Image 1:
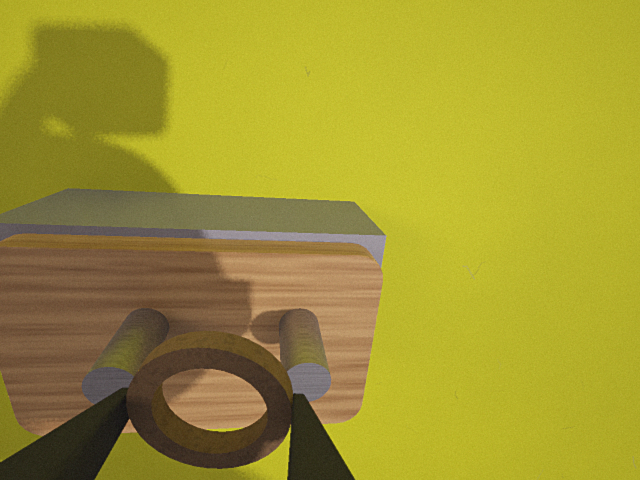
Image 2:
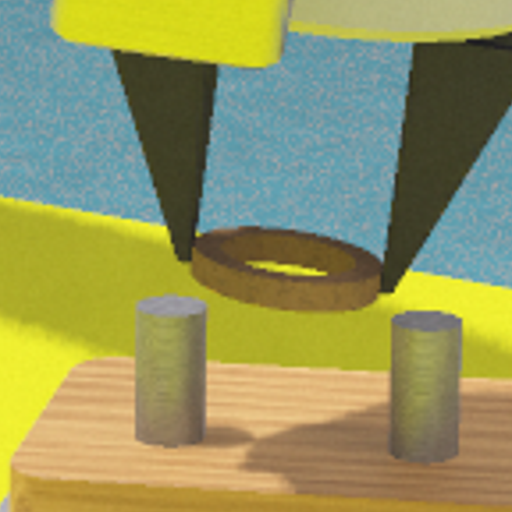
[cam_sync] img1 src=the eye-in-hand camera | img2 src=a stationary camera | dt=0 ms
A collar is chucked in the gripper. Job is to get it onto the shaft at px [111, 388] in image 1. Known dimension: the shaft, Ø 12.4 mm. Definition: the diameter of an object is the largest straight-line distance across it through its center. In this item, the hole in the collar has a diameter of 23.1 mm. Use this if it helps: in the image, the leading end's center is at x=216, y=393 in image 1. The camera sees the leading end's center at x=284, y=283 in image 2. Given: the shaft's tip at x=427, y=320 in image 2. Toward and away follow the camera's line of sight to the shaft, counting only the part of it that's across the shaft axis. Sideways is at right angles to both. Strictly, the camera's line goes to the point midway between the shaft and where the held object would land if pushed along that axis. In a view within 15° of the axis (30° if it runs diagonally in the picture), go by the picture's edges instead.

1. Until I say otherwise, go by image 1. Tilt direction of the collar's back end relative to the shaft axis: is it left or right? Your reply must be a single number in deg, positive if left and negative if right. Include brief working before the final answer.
Leading end at x=216, y=393
10 mm back along its center line: x=202, y=435
If it were straight, that would be at x=208, y=434
The difference has a component of 5.2 px left
At about 5.37 px/mm, that's 5.2 / 5.37 = 1.0 mm
Its back end leans asin(1.0 / 10) = 6° that way, so its leading end points right
Answer: 6
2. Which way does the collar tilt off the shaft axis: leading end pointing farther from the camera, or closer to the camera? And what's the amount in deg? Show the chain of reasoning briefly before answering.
If it were straight, the collar would be seen about 45° from end-on
It's seen about 48° from end-on
Its back end leans 48 - 45 = 3° farther from the camera, so its leading end points closer to the camera
Answer: 3° closer
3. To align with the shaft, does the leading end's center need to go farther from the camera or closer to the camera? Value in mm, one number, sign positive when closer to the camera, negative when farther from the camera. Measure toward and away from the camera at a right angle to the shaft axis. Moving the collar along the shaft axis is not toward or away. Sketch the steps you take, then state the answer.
Image 1: leading end at x=216, y=393, shaft at x=111, y=388
Image 2: leading end at x=284, y=283, shaft at x=427, y=320
Let g be the gap along the axis, d the offset away from image 1's camera, and s the offset to the right in image 1
s ≈ 21.4 mm
In image 1 it looks -5.6 mm out along the axis: 0.74 g + 0.66 d - 0.1 s = -5.6
In image 2 it looks 5.7 mm out along the axis: 0.95 g + 0.27 d + 0.13 s = 5.7
Solving: g = 6.7 mm, d = -12.7 mm
Answer: -12.7
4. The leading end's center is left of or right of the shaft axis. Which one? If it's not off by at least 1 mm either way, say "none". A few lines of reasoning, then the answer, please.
Leading end at x=216, y=393, shaft at x=111, y=388
Gap along the axis ≈ 6.6 mm
Pushed straight on, it lands at x=220, y=371
Its miss has a component of 96.7 px right
Scale that way ≈ 4.53 px/mm
Offset = 96.7 / 4.53 = 21.3 mm
Answer: right
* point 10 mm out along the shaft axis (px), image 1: x=89, y=427
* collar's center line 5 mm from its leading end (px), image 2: x=288, y=255
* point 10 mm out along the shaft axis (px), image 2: x=429, y=265
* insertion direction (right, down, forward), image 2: [-0.03, 0.97, 0.23]
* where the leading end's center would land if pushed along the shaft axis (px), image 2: x=284, y=319
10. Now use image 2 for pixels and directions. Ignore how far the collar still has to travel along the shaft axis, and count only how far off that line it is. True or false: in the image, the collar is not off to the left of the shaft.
False
